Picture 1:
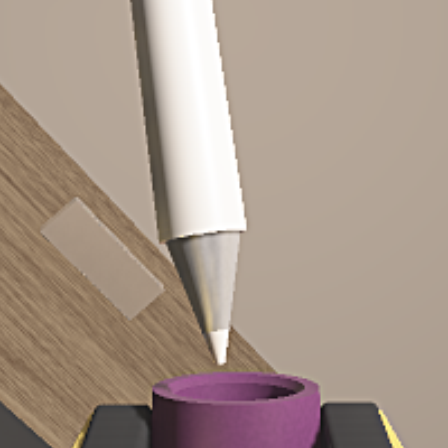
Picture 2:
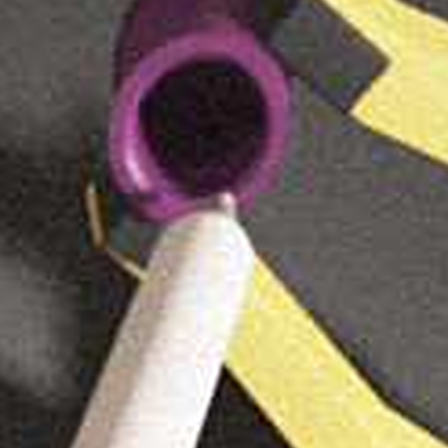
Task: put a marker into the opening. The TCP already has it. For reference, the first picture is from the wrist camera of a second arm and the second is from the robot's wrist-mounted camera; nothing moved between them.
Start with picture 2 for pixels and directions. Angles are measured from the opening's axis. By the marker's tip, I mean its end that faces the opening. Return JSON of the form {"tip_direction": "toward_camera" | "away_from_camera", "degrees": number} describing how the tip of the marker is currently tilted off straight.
{"tip_direction": "toward_camera", "degrees": 3}
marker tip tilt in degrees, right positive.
9
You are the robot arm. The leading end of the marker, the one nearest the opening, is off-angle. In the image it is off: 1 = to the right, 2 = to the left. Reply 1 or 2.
1
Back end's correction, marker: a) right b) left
a
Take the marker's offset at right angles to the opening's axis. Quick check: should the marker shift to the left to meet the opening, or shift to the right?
It should shift to the left.
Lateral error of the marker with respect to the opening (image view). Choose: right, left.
Right
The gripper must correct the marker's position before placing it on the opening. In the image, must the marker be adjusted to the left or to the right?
To the left
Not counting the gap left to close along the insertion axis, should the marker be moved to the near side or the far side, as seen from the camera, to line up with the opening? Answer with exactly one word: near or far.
near
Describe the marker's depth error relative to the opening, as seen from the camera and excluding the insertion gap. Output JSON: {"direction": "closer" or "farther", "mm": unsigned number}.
{"direction": "farther", "mm": 7.1}
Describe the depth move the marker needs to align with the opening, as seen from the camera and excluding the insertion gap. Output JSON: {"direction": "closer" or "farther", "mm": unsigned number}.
{"direction": "closer", "mm": 7.1}
